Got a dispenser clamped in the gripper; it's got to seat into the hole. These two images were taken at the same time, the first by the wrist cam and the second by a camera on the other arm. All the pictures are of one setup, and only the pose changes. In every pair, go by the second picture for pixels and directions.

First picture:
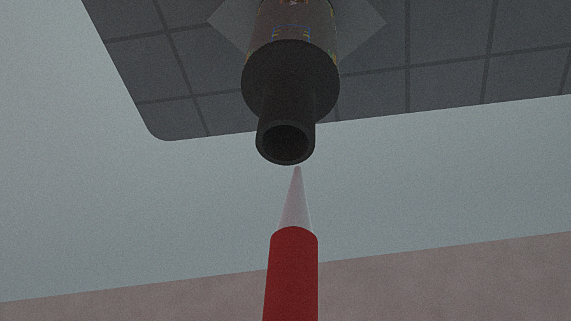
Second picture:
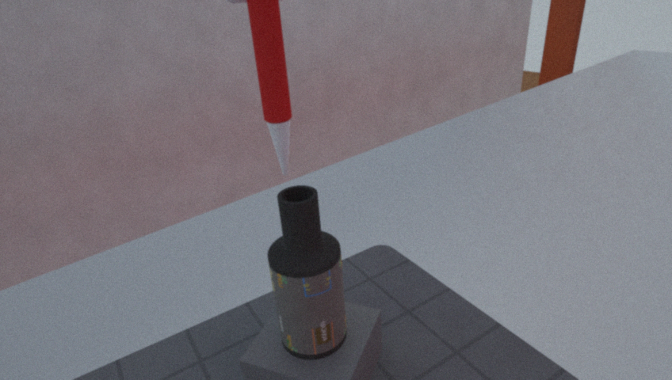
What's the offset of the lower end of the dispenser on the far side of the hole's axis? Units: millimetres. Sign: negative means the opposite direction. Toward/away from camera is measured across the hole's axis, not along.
-1.0
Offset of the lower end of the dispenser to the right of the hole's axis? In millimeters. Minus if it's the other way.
-4.2
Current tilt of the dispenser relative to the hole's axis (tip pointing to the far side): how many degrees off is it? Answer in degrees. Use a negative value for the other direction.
0
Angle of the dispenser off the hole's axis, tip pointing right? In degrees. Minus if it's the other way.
0
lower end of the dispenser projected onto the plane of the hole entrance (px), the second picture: [288, 196]

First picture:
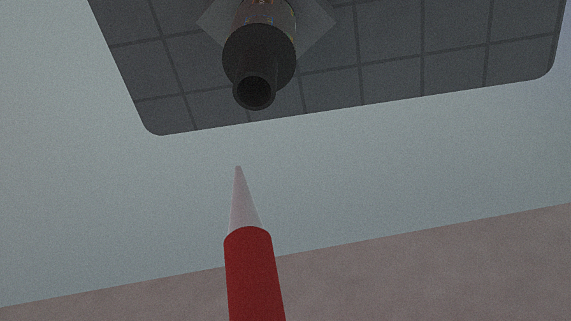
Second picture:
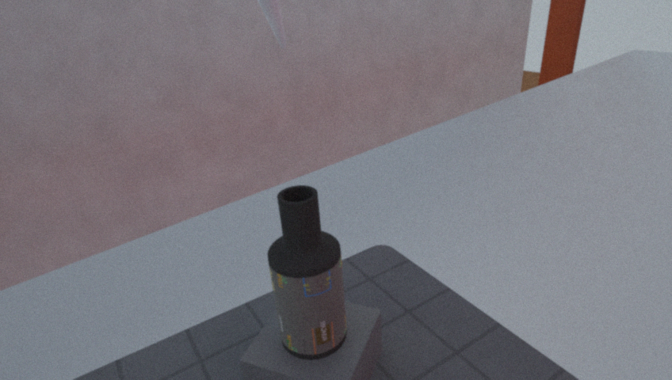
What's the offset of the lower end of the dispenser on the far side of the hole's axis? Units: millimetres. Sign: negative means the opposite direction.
-9.9
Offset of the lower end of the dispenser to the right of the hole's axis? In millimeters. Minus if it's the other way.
1.6
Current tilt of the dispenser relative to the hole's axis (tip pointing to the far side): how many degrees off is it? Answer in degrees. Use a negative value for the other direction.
-4
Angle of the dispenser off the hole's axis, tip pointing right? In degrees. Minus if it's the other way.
12
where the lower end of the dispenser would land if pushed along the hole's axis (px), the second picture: [302, 204]

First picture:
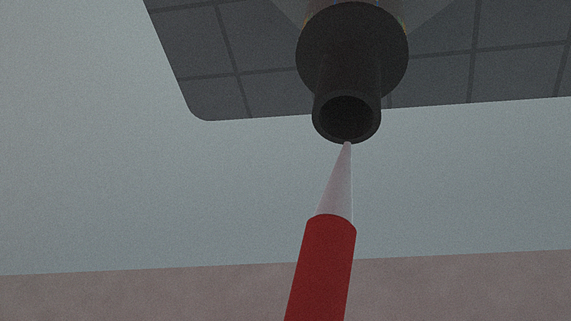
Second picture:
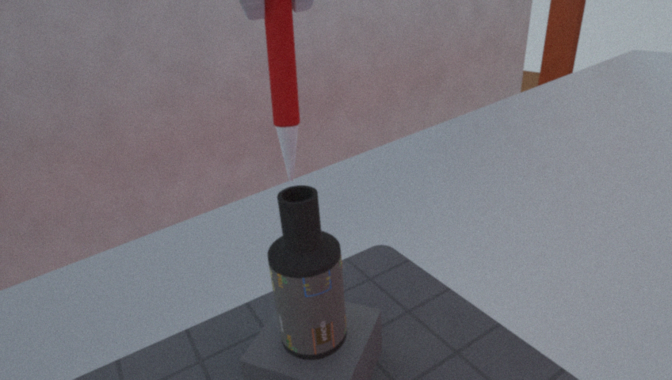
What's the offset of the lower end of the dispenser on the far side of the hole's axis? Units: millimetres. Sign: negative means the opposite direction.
3.6
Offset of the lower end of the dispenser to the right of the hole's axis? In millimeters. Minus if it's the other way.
-2.0
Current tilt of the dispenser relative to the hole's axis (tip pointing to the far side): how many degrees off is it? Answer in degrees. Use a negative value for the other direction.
-10
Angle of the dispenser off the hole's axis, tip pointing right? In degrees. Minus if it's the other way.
-3
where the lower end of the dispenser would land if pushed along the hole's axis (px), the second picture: [292, 191]

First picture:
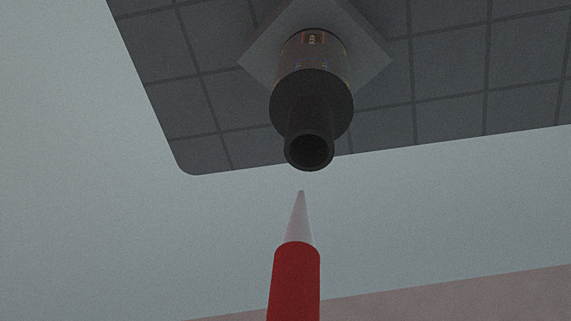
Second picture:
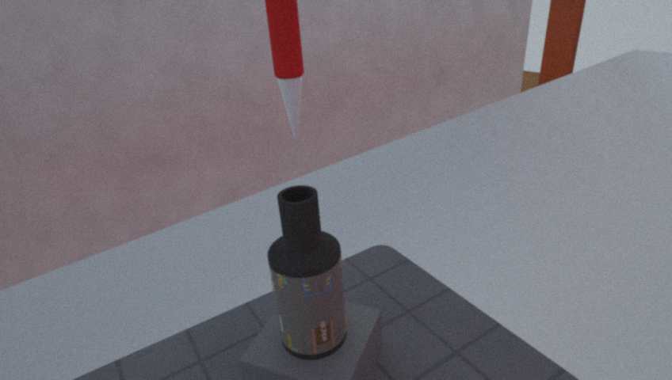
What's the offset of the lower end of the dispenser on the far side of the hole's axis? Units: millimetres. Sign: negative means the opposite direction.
-3.4
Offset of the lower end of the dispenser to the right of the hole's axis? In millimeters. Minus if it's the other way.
2.5
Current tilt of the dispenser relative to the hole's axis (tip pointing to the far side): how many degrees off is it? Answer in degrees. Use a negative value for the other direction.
0
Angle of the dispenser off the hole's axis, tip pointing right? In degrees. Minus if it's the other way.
0
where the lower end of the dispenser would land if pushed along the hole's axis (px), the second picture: [303, 197]

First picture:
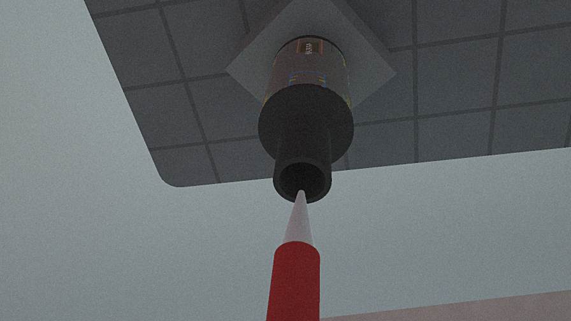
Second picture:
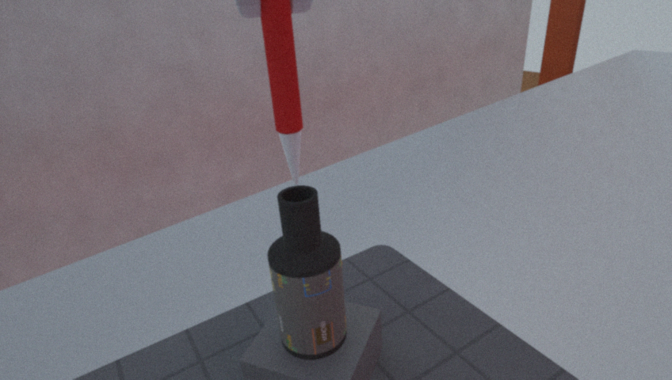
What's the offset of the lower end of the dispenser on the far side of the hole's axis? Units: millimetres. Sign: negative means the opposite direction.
0.0
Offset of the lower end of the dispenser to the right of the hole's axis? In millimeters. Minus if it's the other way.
0.0
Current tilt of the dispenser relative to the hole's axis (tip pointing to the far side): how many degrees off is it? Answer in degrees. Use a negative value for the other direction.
0
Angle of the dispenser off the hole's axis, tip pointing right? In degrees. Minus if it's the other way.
0
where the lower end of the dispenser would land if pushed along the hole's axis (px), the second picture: [297, 194]

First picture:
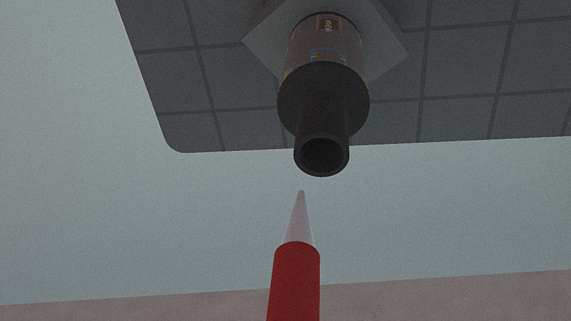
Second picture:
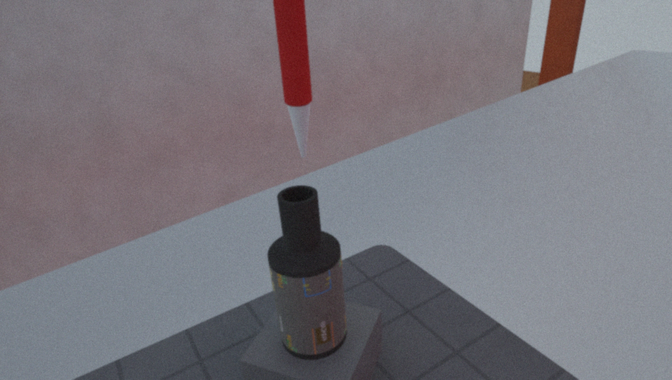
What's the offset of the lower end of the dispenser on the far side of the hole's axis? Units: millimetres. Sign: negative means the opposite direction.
3.4
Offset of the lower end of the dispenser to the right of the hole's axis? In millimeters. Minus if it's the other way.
4.8
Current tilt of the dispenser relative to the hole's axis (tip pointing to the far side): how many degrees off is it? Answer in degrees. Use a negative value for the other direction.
4
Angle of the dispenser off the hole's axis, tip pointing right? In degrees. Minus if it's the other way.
-1
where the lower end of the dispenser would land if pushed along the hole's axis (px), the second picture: [307, 189]
